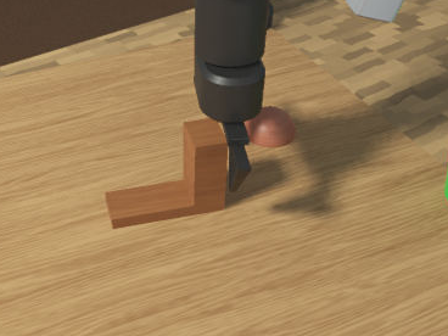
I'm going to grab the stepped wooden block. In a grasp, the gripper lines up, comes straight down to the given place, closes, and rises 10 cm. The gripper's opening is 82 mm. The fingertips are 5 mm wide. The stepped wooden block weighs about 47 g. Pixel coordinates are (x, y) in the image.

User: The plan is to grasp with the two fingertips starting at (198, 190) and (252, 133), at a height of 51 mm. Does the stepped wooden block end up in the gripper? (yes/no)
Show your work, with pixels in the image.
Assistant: Way in: clear.
The fingers overlap it by 16 mm from their tips.
They meet a corner or a slope.
That's too steep for friction to hold.
Answer: no
